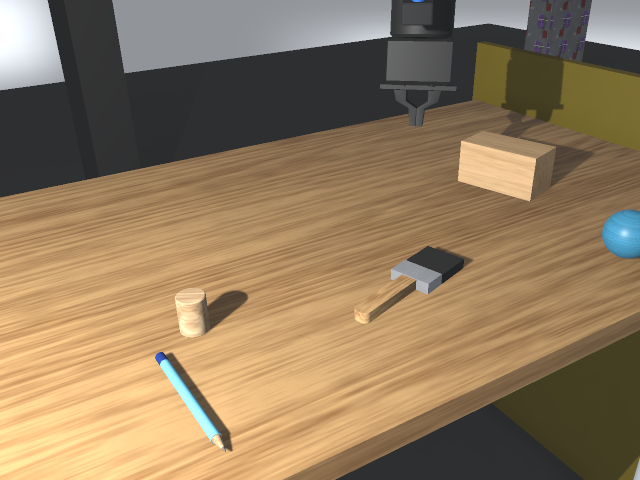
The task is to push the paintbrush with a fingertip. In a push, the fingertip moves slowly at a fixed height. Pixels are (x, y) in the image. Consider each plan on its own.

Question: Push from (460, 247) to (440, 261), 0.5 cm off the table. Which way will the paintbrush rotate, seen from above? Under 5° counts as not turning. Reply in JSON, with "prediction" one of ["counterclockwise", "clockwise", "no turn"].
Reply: {"prediction": "no turn"}

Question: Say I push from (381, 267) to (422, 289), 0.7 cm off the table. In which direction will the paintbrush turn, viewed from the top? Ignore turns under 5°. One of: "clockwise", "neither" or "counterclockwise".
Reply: counterclockwise

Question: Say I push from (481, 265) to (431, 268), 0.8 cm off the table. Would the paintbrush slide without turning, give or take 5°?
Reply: No.

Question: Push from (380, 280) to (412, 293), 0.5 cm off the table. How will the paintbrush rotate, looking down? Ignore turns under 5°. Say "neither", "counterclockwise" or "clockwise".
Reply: counterclockwise

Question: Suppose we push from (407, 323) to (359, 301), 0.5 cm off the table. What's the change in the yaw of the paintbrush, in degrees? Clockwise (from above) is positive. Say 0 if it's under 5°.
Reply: 24

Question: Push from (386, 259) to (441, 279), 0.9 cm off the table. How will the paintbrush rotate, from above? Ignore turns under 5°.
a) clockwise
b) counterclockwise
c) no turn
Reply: a

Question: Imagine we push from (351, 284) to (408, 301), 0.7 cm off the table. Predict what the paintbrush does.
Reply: It slides, and turns counterclockwise by about 30° (seen from above).

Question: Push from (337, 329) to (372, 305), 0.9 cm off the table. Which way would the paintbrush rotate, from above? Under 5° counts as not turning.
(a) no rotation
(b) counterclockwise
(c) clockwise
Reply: a
